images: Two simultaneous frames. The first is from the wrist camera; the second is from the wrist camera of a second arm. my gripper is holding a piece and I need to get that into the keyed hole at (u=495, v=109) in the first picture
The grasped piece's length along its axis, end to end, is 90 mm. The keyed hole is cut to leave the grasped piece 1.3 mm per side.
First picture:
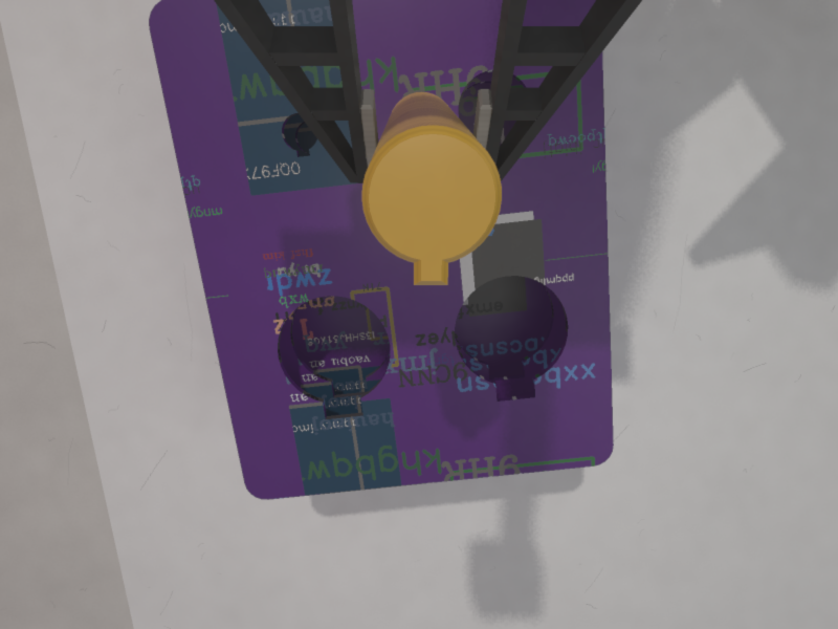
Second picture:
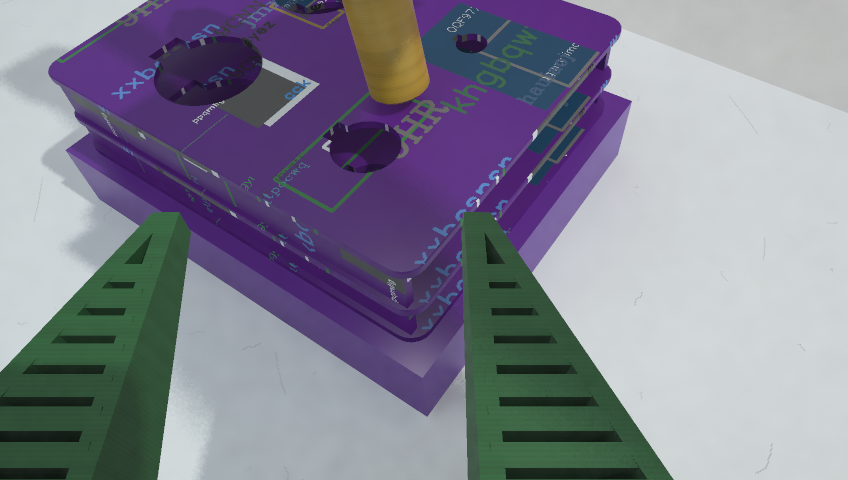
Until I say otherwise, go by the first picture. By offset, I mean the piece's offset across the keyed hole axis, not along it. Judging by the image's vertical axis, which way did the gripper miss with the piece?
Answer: Down
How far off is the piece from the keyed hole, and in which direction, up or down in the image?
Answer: 5 mm down
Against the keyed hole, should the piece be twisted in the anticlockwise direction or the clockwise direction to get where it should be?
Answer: anticlockwise
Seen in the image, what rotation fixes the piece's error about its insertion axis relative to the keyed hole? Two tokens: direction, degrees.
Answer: anticlockwise 6
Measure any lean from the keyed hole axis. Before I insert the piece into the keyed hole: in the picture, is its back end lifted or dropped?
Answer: Dropped
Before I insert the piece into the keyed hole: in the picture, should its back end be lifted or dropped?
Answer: Lifted
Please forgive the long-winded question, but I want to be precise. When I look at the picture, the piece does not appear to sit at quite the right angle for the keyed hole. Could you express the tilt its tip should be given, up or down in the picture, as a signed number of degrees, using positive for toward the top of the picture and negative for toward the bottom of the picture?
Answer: -11°
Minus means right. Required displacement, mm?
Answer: -21 mm
